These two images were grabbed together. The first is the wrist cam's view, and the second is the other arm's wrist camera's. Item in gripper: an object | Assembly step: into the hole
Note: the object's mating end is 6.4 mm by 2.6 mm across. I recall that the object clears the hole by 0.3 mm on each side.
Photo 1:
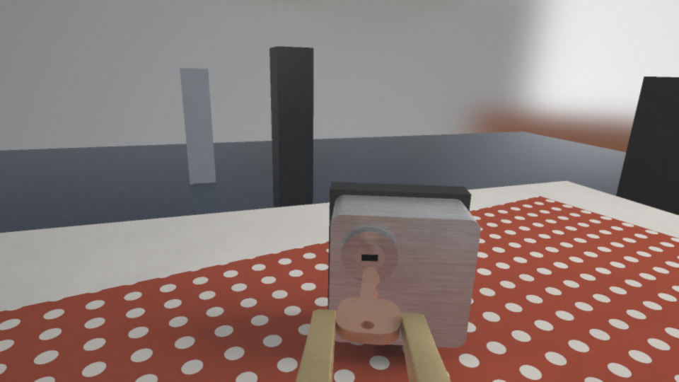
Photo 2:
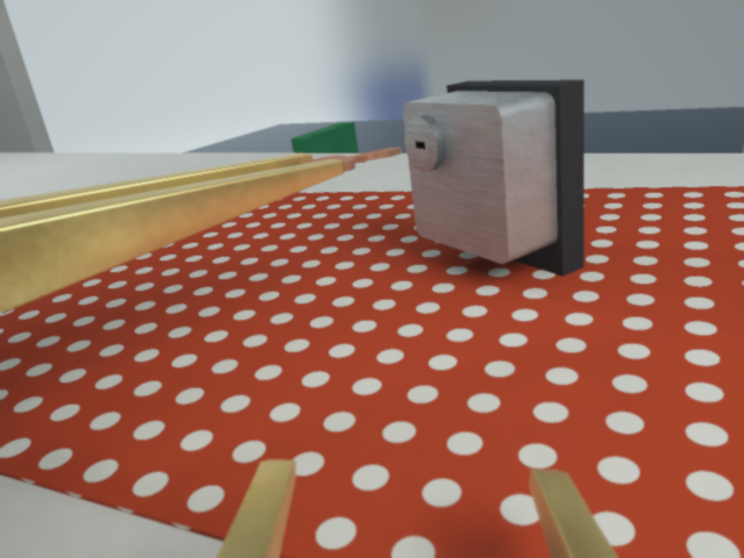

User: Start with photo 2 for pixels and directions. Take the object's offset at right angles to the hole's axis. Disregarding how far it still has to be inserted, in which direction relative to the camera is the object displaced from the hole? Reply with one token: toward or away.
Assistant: toward

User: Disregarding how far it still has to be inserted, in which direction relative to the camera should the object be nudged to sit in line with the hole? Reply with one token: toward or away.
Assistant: away

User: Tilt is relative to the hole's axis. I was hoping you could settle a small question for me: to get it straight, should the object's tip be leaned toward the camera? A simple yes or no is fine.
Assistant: No

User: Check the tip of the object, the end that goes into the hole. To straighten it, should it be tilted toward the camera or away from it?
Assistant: Away from it

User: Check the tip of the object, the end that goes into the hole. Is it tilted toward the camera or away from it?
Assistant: Toward the camera

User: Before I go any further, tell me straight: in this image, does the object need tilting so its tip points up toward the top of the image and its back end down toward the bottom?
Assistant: Yes

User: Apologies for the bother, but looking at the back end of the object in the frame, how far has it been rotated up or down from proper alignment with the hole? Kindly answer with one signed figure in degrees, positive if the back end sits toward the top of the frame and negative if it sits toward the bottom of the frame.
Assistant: +2°

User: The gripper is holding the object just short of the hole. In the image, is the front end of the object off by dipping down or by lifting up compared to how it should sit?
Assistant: down
